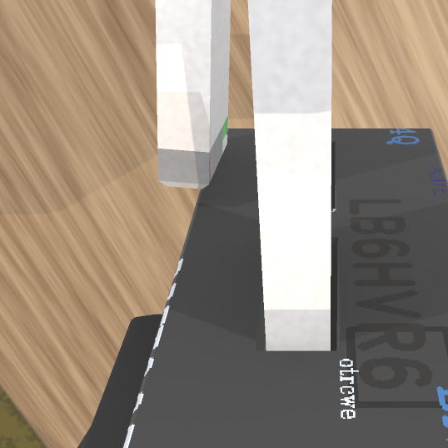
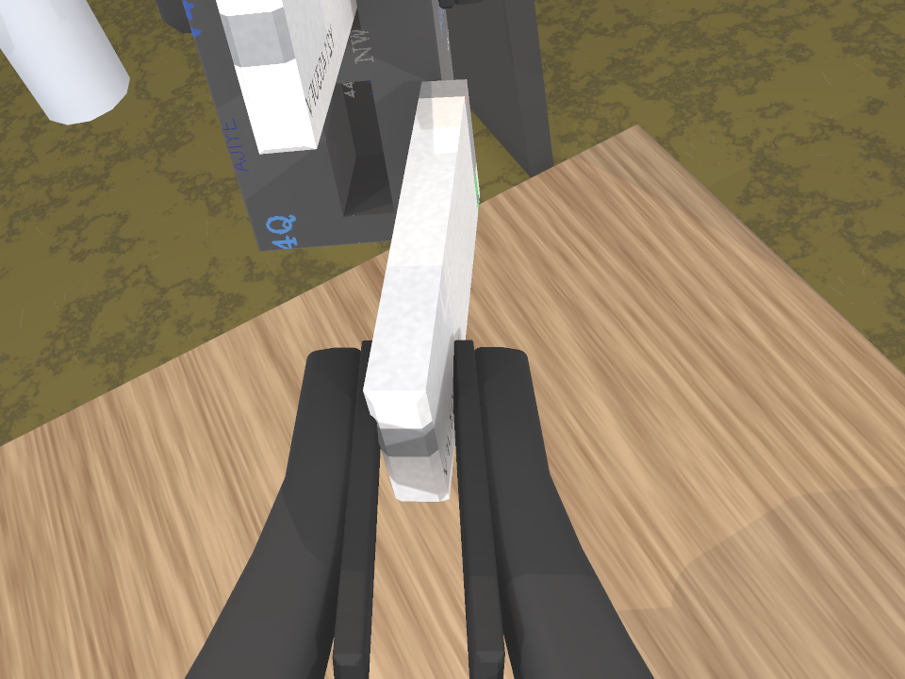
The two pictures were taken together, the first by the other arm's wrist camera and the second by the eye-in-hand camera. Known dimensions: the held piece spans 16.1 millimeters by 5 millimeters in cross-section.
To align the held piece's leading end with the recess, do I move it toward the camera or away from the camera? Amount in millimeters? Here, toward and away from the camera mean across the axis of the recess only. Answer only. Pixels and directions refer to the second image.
away, 4.6 mm
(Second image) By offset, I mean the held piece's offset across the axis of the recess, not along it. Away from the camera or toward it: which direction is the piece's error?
Toward the camera.
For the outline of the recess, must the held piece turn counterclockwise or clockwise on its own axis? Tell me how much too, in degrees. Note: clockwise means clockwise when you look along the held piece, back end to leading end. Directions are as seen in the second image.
0°
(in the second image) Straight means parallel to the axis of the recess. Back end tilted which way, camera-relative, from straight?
Away from the camera.
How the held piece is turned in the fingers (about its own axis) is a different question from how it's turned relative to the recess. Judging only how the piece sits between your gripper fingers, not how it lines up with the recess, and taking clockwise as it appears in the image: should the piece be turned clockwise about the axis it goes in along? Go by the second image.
Yes
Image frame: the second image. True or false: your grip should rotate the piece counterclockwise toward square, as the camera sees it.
False
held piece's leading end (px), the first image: (195, 167)
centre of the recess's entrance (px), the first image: (306, 172)
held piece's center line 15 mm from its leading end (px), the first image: (196, 21)
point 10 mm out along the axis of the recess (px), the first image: (305, 83)
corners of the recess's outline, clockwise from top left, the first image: (280, 141), (335, 141), (337, 208), (272, 208)
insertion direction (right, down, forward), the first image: [0.00, 0.83, 0.56]
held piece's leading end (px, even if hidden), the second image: (453, 137)
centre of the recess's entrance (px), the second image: (356, 152)
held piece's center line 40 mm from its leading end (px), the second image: (414, 412)
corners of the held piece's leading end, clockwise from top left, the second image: (430, 83), (461, 81), (473, 185), (445, 186)
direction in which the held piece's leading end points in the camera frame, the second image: [0.08, -0.75, 0.65]
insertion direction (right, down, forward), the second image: [0.02, -0.65, 0.76]
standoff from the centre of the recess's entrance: 1.3 mm
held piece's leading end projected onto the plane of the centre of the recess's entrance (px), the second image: (453, 131)
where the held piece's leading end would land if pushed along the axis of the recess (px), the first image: (196, 178)
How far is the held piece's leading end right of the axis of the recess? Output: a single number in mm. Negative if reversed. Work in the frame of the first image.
-12.0
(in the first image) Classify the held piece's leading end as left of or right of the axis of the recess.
left
